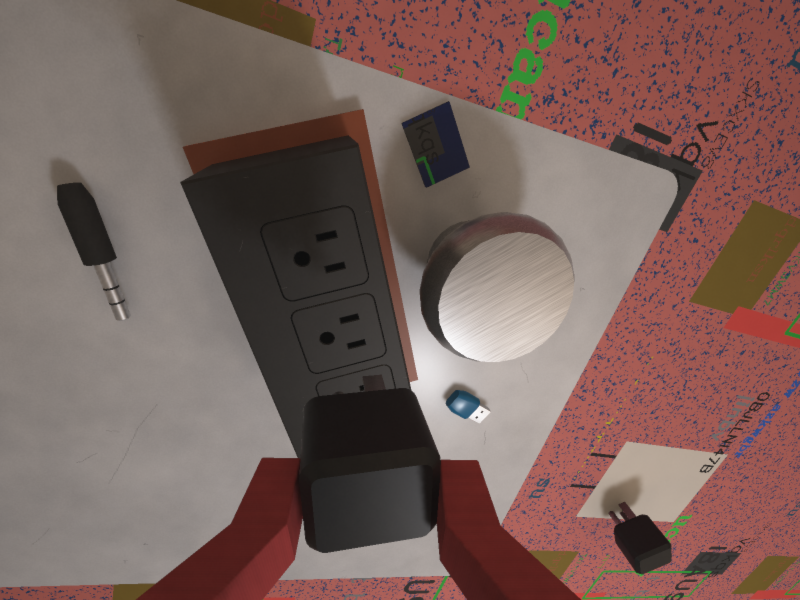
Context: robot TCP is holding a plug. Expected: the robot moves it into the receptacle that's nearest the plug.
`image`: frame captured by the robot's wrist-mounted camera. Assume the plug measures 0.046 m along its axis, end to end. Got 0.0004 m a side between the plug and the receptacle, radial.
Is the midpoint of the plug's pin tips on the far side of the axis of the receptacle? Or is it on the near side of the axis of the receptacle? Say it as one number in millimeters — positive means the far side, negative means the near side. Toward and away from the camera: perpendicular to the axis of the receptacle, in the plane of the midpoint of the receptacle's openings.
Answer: 0.2

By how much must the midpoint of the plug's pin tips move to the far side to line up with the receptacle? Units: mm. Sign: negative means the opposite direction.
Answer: -0.2

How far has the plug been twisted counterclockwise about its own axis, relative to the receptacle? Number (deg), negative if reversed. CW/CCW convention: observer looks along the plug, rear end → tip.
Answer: -12

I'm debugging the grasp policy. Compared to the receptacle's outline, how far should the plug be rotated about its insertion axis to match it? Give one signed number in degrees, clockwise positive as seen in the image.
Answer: -12°

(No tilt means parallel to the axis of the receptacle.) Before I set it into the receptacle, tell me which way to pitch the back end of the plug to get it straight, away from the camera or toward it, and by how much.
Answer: Away from the camera by 6°

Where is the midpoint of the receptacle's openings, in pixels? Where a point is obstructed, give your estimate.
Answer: [340, 334]

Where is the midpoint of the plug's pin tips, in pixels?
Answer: [356, 395]

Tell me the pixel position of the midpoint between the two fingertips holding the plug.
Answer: [370, 479]

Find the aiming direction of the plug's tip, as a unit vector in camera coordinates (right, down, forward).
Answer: [-0.18, -0.34, 0.92]

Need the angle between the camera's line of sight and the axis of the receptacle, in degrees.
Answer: 30 degrees

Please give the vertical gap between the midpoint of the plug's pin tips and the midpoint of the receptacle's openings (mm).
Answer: 39.9 mm

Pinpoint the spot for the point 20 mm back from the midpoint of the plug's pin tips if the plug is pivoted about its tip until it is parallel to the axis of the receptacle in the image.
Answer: [363, 439]

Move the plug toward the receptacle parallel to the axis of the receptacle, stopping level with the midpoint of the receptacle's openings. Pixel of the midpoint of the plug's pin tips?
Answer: [348, 334]
